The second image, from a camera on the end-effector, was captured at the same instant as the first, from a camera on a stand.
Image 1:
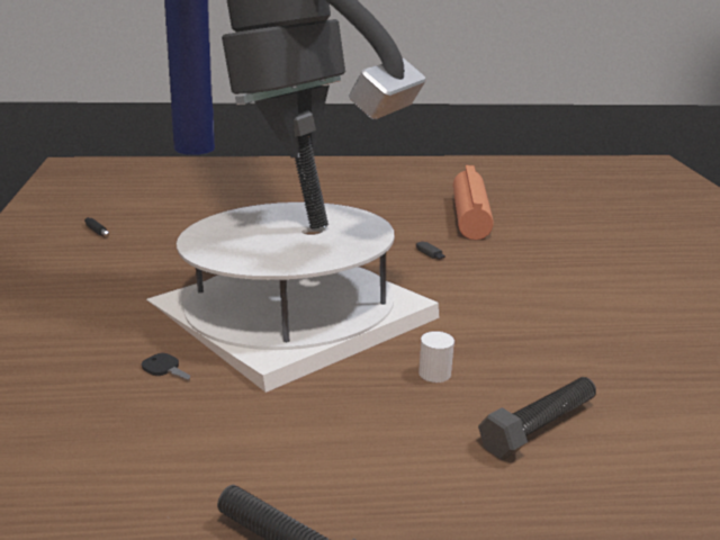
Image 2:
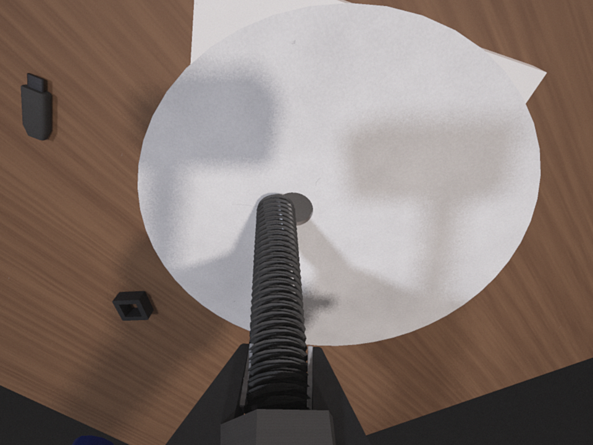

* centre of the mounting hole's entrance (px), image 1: (312, 231)
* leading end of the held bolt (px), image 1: (319, 226)
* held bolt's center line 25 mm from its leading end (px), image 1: (312, 196)
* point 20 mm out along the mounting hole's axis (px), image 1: (311, 207)
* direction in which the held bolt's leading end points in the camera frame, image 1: [0.19, 0.91, 0.38]
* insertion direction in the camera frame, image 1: [0.02, 0.93, 0.37]
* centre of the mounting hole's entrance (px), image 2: (293, 209)
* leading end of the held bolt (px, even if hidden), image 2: (275, 208)
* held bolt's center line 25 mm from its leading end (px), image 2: (276, 253)
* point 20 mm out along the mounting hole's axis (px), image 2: (290, 238)
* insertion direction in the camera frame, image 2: [0.05, -0.57, 0.82]
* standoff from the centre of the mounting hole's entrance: 2 mm
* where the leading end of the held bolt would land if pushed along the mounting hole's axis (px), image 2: (276, 205)
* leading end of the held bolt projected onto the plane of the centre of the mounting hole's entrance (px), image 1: (319, 229)
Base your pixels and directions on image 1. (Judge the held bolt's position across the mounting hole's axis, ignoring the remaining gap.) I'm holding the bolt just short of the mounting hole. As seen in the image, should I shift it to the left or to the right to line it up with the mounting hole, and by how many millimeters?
To the left, 6 mm
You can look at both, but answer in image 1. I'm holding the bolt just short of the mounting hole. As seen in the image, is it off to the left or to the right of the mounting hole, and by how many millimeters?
To the right, 6 mm
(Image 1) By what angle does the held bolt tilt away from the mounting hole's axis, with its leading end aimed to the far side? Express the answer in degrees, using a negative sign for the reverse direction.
0.5
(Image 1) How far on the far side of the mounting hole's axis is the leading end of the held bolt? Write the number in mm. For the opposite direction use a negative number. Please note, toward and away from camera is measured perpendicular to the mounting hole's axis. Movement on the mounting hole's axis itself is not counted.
5
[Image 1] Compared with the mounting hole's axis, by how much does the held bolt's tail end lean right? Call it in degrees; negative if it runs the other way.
-9.7
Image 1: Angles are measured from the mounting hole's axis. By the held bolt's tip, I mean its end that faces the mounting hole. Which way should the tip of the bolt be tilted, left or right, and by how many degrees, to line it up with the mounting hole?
Left, 9.7 degrees
